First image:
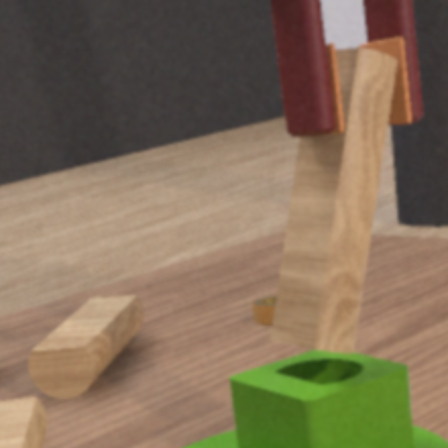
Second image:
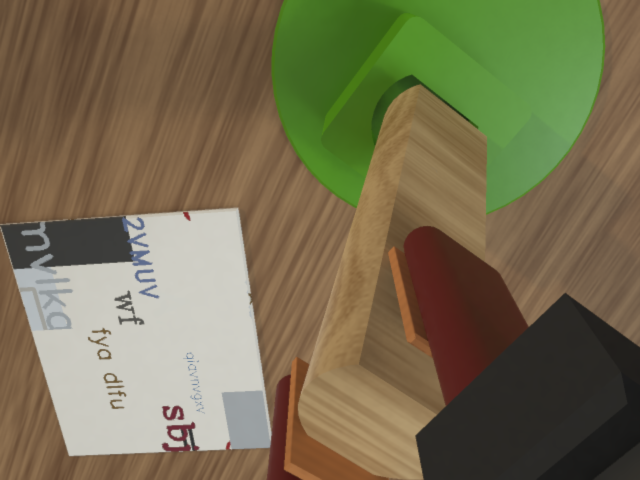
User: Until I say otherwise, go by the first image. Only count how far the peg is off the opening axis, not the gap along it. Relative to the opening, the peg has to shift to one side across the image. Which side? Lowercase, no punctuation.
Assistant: right
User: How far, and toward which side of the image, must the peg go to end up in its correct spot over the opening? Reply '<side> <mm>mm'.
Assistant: right 1.3mm
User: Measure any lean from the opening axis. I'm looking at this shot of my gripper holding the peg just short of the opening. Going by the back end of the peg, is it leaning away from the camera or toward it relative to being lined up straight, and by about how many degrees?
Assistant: Away from the camera, 13°
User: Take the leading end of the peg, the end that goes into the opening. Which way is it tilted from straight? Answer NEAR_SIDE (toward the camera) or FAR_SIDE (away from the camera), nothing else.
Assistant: NEAR_SIDE
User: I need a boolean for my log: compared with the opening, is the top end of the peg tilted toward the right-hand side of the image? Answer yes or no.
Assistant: yes
